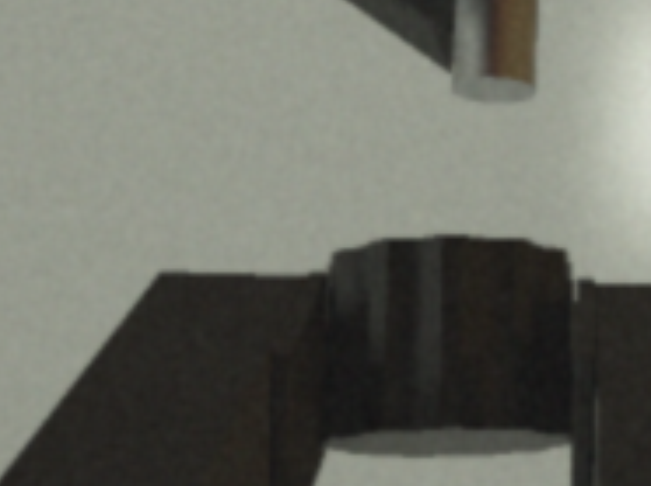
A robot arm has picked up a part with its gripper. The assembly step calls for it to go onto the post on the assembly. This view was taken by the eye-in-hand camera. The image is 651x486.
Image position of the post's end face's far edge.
[492, 103]
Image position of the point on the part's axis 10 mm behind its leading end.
[449, 388]
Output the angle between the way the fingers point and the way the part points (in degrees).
58.8°
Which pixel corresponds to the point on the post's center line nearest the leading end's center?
[485, 272]
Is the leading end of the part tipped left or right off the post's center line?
left
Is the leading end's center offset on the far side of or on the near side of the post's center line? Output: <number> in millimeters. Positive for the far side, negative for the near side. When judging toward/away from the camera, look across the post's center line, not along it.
-4
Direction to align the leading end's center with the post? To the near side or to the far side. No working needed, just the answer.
far side
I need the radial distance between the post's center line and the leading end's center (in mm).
5 mm
